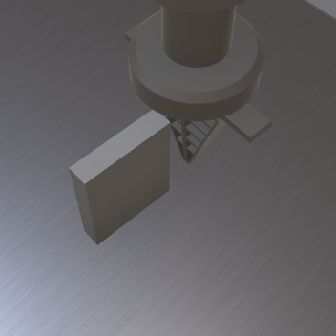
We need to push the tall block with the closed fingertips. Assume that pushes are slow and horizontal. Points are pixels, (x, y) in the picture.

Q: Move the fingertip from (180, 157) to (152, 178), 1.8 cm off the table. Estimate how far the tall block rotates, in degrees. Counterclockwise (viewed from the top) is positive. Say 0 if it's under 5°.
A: 0

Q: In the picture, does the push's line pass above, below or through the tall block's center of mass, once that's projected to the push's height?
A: Through it
